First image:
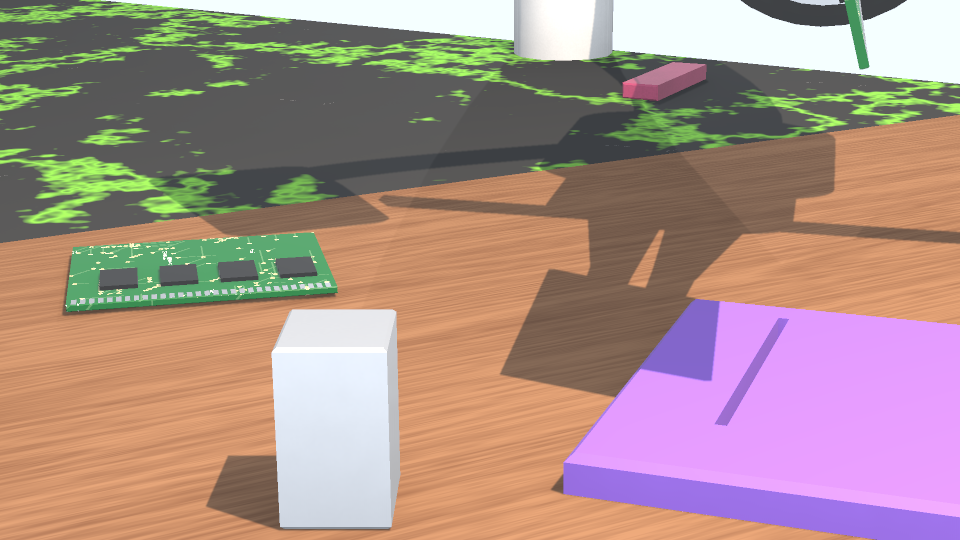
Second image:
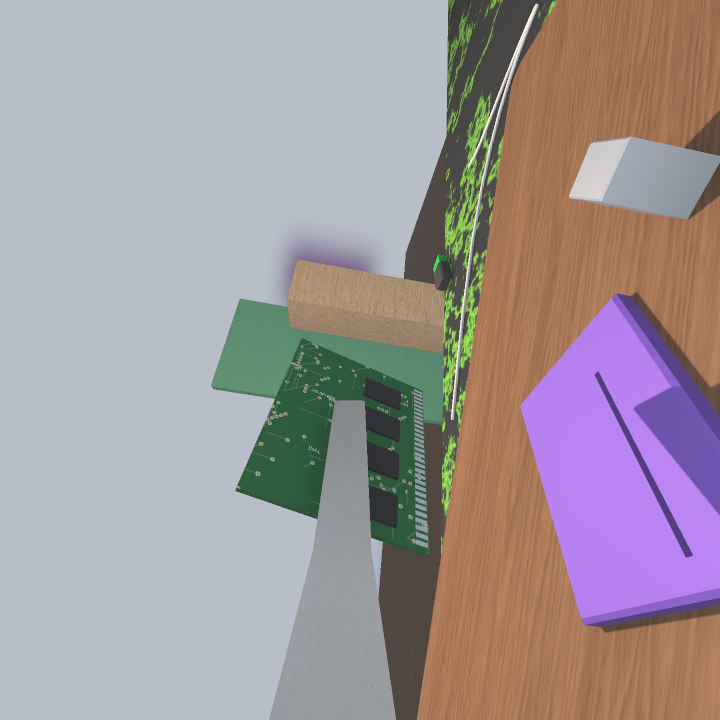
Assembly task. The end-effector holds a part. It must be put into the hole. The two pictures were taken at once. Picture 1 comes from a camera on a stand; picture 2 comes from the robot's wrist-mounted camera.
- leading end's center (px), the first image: (859, 31)
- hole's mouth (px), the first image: (755, 366)
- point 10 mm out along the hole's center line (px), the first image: (757, 316)
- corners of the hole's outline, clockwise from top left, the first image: (778, 318), (788, 319), (727, 424), (714, 423)
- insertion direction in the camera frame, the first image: [0.01, 0.96, 0.28]
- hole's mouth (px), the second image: (634, 447)
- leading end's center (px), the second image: (424, 456)
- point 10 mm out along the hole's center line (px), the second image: (604, 442)
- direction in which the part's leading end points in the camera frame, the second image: [0.90, 0.40, 0.17]
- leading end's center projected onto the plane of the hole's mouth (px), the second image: (609, 484)
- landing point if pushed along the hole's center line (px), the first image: (839, 366)
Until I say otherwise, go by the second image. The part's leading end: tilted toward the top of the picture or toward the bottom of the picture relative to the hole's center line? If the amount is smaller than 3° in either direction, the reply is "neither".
down
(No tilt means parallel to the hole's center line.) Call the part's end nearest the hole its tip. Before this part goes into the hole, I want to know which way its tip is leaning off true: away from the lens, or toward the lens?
Away from the lens
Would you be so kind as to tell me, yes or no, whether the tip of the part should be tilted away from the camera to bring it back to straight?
No
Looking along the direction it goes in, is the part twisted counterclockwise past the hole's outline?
Yes.
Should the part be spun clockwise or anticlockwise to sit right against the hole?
clockwise
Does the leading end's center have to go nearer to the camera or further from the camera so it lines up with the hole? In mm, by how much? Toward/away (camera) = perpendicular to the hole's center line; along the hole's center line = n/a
9.7 mm nearer
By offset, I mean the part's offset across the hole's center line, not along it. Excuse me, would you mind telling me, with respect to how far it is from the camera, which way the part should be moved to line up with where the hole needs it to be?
Nearer the camera
